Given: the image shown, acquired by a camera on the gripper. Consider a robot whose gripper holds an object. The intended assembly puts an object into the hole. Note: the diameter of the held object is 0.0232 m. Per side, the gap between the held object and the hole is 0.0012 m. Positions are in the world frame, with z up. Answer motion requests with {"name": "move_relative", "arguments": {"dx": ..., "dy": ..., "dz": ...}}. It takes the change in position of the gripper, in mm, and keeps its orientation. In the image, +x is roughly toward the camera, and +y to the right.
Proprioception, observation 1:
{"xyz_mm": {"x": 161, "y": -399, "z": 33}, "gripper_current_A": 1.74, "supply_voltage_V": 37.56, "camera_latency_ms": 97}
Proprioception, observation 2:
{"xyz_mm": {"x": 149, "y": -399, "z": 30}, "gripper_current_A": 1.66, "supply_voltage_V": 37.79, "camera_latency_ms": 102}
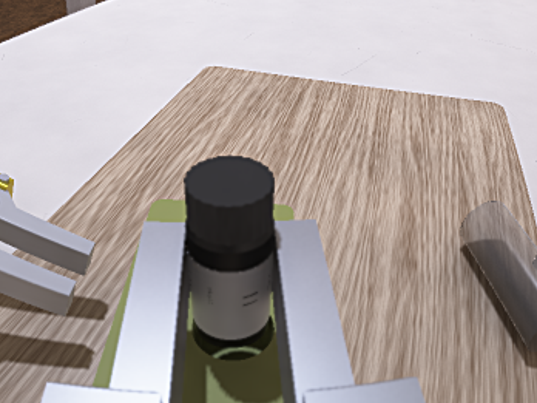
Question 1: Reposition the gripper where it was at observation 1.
{"name": "move_relative", "arguments": {"dx": 12, "dy": 0, "dz": 3}}
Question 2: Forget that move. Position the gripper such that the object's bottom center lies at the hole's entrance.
{"name": "move_relative", "arguments": {"dx": 1, "dy": 1, "dz": -2}}
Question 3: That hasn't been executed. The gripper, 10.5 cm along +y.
{"name": "move_relative", "arguments": {"dx": 0, "dy": 105, "dz": 0}}
